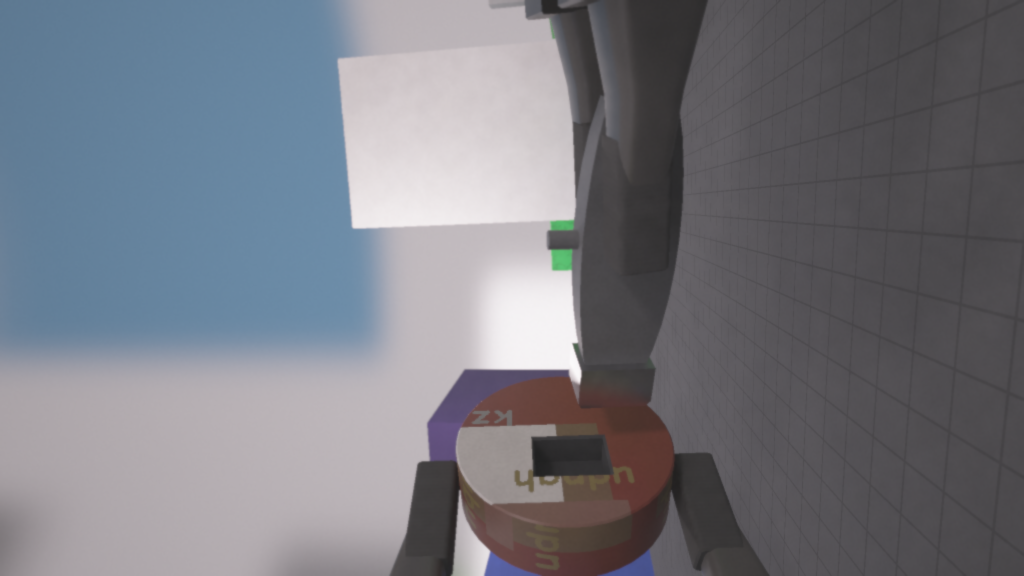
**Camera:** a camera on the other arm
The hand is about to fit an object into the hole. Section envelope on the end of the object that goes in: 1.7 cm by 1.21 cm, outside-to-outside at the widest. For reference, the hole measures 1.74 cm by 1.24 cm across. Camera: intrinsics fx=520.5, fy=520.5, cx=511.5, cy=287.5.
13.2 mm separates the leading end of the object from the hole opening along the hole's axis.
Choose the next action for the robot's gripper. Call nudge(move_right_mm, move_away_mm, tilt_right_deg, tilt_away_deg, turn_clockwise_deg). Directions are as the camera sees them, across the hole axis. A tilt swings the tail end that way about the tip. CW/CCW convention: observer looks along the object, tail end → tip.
nudge(-8.5, -7.7, -3, 1, 4)
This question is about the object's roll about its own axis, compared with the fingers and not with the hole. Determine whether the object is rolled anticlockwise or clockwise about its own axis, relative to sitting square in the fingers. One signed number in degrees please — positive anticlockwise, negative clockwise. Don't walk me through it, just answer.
-4
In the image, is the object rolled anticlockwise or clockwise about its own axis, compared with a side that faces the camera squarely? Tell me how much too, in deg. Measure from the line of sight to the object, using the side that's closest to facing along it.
anticlockwise, 17 deg
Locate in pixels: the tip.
(607, 393)
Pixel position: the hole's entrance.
(570, 454)
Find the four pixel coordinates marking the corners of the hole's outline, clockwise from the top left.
(533, 438), (602, 436), (611, 472), (535, 474)
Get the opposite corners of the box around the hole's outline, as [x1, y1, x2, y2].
[533, 436, 611, 474]
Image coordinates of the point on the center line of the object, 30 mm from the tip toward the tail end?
(619, 280)
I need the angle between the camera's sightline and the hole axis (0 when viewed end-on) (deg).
48 deg
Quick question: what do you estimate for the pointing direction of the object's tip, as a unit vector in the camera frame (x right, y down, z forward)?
[0.00, 0.90, 0.43]
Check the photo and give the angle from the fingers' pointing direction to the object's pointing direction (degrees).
5 deg
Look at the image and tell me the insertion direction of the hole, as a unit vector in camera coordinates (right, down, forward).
[0.04, 0.91, 0.42]
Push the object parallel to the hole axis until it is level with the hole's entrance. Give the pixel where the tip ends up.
(606, 435)
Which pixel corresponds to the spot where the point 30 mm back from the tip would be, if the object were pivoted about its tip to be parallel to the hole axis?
(612, 279)
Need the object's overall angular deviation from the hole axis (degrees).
3 deg
